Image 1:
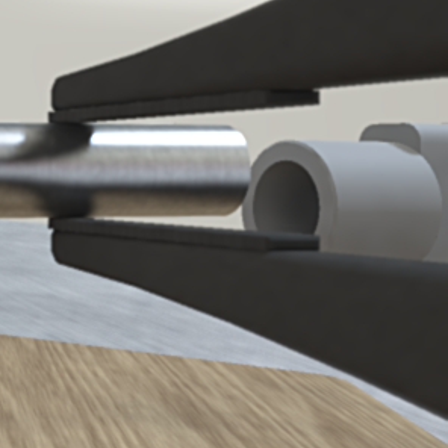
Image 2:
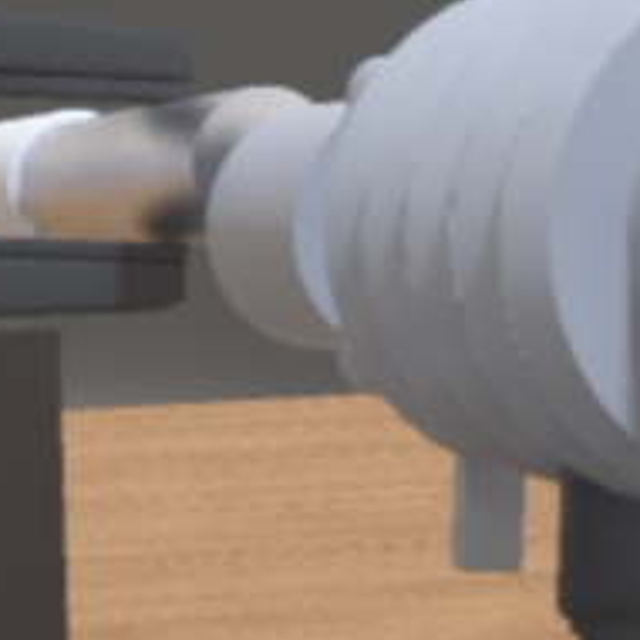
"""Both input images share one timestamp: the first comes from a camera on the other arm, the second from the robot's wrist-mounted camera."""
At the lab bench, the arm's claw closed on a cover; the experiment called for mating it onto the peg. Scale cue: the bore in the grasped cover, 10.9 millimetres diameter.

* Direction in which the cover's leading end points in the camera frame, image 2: [-0.24, -0.04, 0.97]
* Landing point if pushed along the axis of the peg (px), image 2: (272, 228)
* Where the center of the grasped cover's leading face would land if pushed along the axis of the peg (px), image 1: (217, 207)
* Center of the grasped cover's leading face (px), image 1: (285, 207)
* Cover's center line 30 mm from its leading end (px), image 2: (538, 229)
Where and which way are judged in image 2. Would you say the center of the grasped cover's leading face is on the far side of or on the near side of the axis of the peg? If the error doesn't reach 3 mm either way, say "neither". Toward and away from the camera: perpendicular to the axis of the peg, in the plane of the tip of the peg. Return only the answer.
neither
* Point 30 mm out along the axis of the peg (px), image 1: (442, 170)
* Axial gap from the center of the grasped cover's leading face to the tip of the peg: 9 mm
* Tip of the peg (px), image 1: (220, 170)
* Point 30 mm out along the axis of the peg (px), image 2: (444, 147)
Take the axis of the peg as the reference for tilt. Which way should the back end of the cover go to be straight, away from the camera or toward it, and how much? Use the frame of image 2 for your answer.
Toward the camera, 2 degrees.
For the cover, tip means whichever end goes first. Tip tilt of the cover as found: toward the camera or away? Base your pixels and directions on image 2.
As found, the tip is tilted 2° toward the camera.
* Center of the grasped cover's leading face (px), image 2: (319, 226)
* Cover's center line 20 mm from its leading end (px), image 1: (424, 208)
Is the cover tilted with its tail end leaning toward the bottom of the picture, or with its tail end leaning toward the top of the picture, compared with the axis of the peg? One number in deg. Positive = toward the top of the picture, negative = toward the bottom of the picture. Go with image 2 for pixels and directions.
-1
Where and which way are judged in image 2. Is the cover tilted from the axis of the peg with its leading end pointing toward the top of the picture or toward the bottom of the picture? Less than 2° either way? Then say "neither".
neither
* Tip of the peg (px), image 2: (266, 164)
